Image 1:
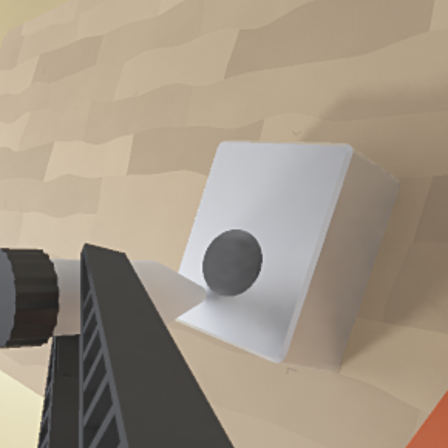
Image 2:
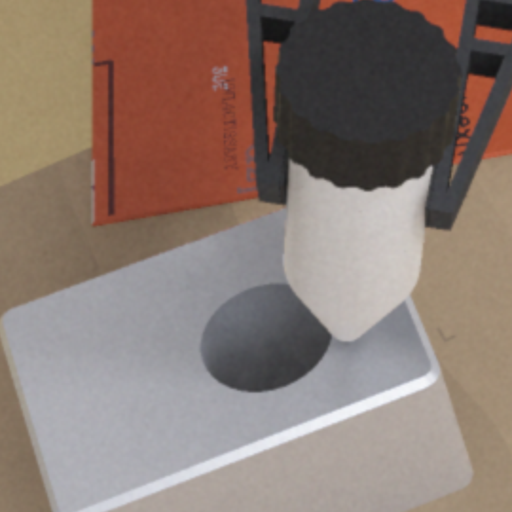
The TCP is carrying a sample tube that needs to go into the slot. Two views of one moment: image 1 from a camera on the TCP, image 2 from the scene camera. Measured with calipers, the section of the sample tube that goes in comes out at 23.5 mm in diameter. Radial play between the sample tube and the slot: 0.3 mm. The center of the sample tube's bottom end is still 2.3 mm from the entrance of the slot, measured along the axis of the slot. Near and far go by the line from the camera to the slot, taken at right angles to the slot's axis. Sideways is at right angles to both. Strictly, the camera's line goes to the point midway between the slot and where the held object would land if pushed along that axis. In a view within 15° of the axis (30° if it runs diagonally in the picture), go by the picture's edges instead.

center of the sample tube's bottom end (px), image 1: (200, 294)
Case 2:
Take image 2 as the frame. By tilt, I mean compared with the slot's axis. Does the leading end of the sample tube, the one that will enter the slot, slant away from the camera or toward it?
away
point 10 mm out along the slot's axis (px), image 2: (253, 305)
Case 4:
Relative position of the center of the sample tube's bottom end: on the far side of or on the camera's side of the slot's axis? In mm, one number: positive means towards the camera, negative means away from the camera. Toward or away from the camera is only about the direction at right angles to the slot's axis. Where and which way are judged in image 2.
6.3
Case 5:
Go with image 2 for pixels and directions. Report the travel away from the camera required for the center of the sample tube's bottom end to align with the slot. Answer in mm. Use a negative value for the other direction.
6.3
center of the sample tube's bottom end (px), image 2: (346, 327)
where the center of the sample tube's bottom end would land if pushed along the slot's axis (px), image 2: (349, 335)
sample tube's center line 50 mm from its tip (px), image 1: (77, 296)
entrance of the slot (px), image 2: (266, 337)
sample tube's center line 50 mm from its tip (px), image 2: (360, 166)
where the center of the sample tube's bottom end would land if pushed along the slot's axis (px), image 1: (204, 295)
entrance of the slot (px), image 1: (230, 262)
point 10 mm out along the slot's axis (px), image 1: (213, 256)
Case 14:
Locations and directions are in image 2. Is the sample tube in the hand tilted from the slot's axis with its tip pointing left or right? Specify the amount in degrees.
left, 13 degrees
